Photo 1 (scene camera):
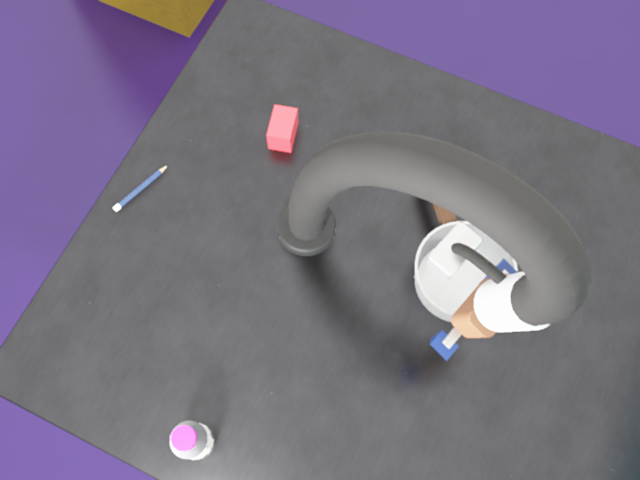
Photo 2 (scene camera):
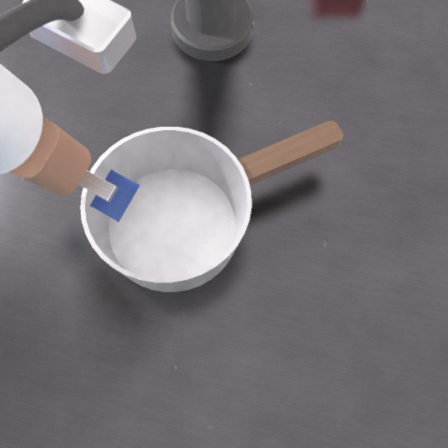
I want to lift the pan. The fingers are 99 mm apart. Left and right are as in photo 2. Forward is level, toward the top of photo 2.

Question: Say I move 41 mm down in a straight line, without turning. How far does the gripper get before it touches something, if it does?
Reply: All the way
